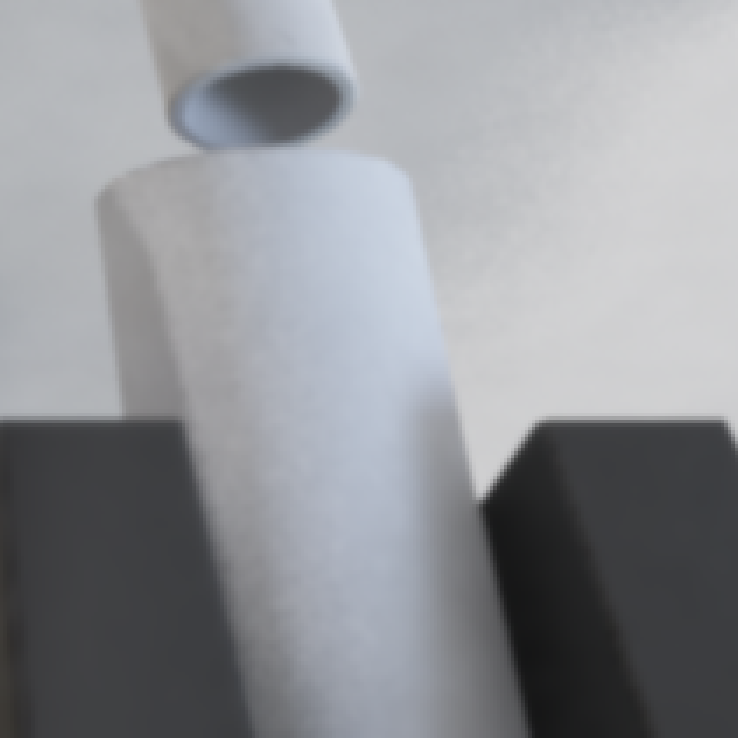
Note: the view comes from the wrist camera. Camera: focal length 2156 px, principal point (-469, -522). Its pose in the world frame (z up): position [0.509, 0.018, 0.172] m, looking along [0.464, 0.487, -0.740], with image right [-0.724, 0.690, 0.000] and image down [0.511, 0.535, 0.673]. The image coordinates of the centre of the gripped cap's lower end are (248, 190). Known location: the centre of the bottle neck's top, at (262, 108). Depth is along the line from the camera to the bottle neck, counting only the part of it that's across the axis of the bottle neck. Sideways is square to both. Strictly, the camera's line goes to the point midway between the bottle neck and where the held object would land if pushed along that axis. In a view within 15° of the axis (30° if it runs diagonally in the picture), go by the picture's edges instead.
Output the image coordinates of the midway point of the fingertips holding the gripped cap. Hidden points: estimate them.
(302, 521)
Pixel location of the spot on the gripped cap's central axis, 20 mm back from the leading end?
(322, 617)
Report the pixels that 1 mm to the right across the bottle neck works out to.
19.3
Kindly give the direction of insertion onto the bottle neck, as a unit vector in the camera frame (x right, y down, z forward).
[0.00, -0.67, 0.74]
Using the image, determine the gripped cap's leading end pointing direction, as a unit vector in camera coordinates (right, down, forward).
[0.01, -0.83, 0.56]
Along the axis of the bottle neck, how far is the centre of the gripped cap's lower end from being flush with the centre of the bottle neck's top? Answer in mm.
4.0 mm
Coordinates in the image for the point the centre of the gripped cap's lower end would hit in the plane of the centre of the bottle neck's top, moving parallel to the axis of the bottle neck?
(230, 122)
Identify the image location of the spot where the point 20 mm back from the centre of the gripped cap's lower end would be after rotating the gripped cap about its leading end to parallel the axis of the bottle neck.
(356, 590)
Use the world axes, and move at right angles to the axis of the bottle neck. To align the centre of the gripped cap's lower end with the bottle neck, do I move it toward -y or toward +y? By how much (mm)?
-y, 0.1 mm
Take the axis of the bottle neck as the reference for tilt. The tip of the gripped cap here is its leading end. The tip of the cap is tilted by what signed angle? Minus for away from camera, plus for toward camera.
+13°
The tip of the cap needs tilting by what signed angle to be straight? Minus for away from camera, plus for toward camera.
-13°
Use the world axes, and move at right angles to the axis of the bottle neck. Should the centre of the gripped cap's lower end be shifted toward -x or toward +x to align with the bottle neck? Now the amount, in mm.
-x, 2.0 mm
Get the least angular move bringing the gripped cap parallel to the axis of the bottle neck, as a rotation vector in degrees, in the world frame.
[10, -10, 0]
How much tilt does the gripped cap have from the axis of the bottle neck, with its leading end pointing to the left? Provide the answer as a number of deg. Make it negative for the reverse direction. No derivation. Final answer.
-5
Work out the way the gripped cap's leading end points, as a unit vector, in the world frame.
[-0.17, -0.17, -0.97]
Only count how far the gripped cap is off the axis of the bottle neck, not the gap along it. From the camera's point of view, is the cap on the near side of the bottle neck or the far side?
The far side.
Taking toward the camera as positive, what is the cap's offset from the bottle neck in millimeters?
-0.8 mm
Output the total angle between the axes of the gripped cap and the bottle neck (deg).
14°
